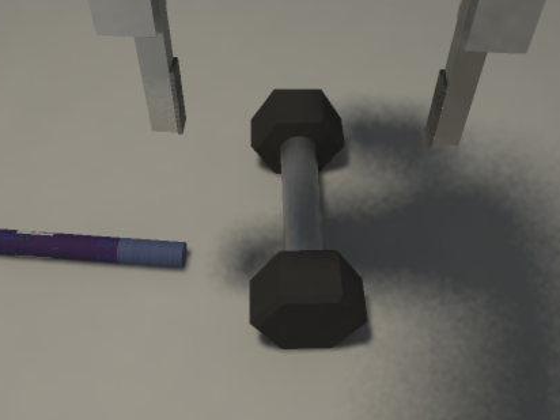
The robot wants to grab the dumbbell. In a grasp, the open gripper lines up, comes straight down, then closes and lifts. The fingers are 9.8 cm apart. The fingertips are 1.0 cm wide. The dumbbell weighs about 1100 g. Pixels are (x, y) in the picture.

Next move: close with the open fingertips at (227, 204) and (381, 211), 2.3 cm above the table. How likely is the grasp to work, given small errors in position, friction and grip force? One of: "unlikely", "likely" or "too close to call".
likely
